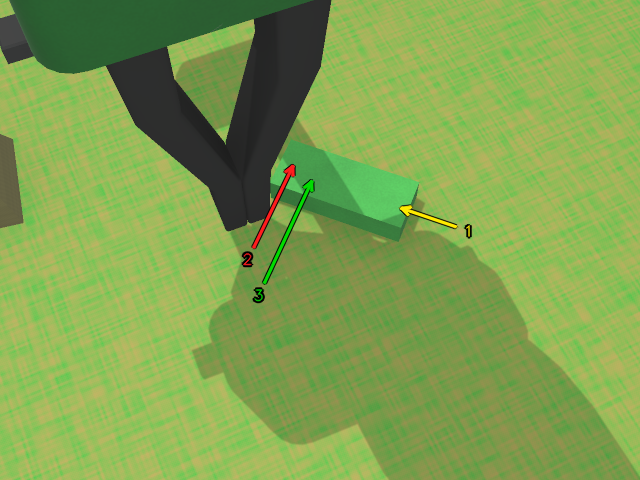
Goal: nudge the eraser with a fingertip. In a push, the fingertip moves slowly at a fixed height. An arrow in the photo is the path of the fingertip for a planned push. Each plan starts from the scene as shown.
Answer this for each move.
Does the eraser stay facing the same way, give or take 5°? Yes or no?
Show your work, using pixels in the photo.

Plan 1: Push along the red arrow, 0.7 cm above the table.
Center of mass: (344, 190)
Path: (253, 247) to (292, 166)
Looking along the push, its line passes 2.2 cm left of the center of mass.
Pushing on the left turns it clockwise.
Answer: No

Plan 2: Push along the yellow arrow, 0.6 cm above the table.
Center of mass: (344, 190)
Path: (455, 226) to (401, 208)
The line of the push goes through the center of mass.
That leaves almost no lever to turn it.
Answer: Yes
